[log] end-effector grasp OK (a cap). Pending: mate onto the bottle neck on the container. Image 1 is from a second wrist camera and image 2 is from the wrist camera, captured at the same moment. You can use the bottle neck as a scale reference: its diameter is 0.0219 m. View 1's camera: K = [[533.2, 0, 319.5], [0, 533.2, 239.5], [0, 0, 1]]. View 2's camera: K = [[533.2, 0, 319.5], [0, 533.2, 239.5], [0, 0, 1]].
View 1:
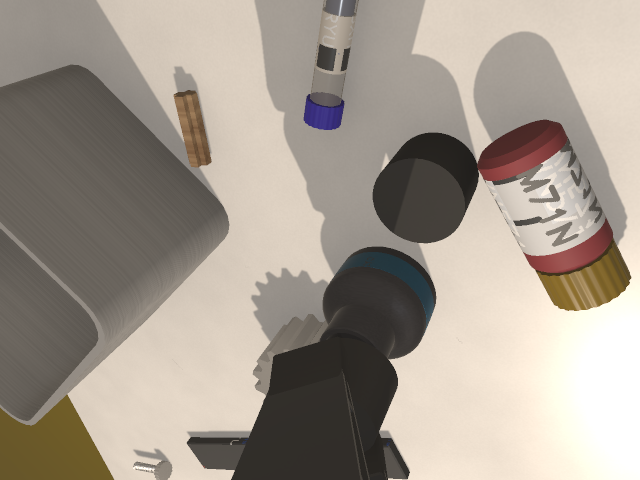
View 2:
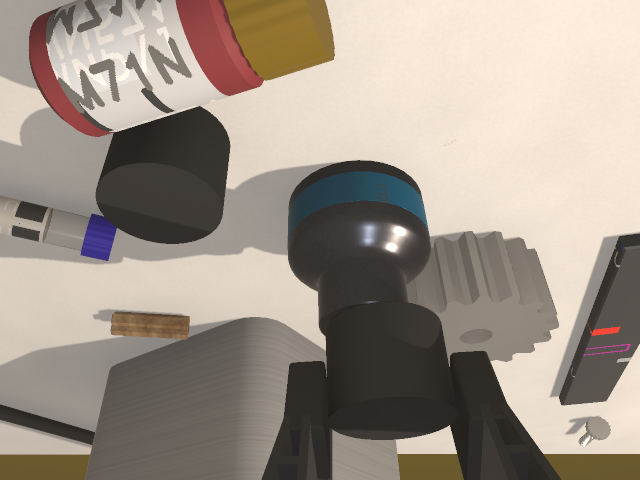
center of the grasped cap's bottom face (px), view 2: (383, 330)
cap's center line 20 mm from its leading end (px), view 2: (392, 416)
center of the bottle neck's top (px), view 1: (350, 355)
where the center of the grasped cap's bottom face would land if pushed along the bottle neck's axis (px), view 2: (381, 320)
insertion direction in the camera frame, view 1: [0.41, -0.50, 0.76]
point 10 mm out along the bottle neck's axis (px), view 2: (368, 365)
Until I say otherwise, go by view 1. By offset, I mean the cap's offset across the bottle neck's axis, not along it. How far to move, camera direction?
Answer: 1.6 mm toward the camera.
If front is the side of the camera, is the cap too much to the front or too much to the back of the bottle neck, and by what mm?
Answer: Too much to the back, 1.6 mm.
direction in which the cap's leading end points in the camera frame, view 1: [0.41, -0.50, 0.76]
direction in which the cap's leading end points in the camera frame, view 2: [-0.02, -0.80, 0.60]
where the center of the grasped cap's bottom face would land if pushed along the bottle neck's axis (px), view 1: (360, 365)
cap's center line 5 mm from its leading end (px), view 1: (351, 381)
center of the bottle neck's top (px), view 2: (364, 326)
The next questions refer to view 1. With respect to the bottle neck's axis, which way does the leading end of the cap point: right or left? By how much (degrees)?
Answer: 0°
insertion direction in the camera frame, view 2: [-0.02, -0.80, 0.60]
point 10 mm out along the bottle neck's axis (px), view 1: (338, 377)
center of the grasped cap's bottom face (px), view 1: (357, 370)
